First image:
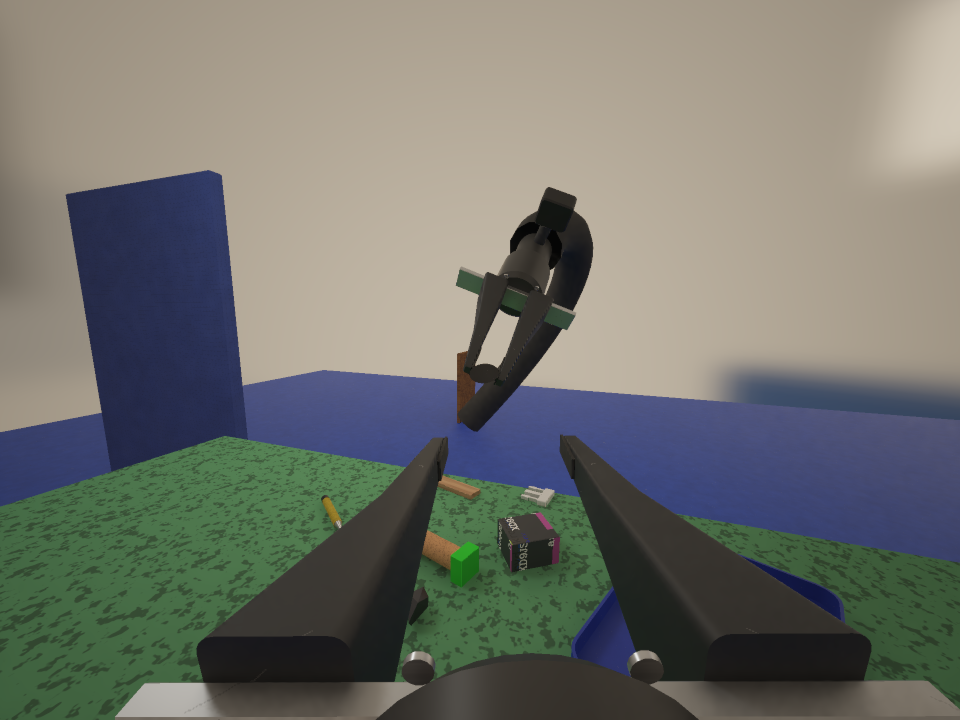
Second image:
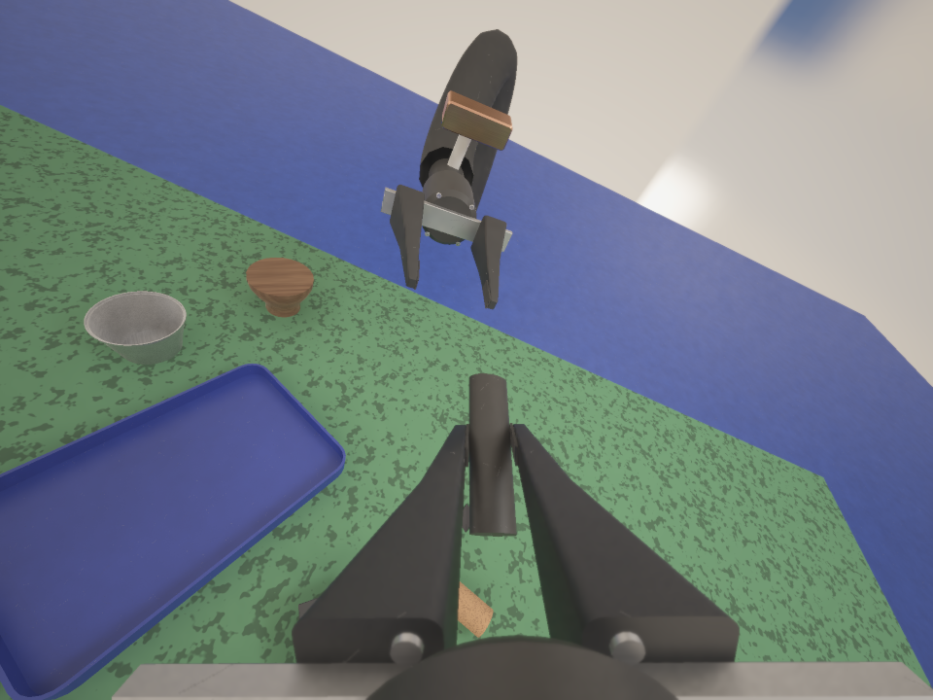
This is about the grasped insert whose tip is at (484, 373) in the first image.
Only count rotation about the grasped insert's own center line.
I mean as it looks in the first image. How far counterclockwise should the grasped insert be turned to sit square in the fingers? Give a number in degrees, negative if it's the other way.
-27

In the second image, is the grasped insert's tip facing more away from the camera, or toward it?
away
